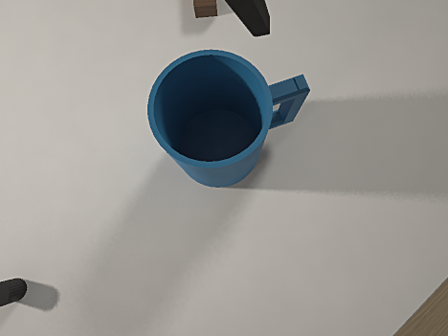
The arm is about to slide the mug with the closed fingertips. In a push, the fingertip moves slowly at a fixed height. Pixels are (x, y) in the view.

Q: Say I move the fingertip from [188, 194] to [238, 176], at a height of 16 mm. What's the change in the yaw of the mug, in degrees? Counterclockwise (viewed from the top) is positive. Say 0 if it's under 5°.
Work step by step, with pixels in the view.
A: In the view, it goes mostly right.
The center of mass is at [223, 129]. Projected to the push's height, it's at [224, 139].
The push's line passes below the center of mass.
Pushing right, below the center of mass, turns it counterclockwise.
Answer: 22
